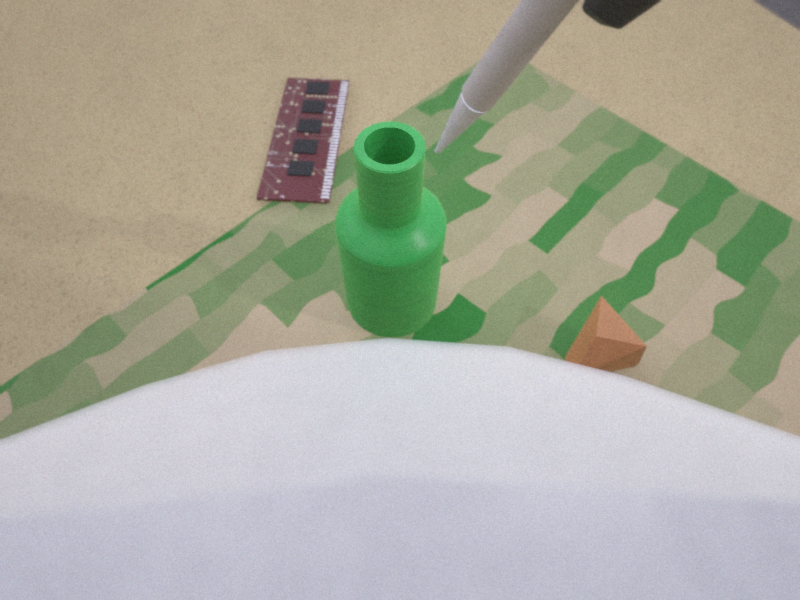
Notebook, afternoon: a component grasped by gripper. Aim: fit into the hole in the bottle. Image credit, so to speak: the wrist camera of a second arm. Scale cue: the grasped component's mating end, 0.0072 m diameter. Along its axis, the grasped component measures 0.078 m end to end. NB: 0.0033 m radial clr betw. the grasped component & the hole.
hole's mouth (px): [389, 145]
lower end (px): [437, 151]
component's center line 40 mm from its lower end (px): [516, 44]
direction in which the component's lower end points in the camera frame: [-0.32, 0.25, 0.91]
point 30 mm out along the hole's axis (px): [388, 42]
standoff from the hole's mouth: 1.8 mm
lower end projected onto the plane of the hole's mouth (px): [436, 156]
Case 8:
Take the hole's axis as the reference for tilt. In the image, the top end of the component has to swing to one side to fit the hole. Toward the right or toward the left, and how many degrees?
Toward the left, 19°
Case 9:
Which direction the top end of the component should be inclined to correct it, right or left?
It should be inclined to the left.
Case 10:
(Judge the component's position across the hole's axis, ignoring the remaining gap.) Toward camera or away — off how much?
3.5 mm toward the camera.
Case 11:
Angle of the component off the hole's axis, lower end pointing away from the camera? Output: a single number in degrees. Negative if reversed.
13
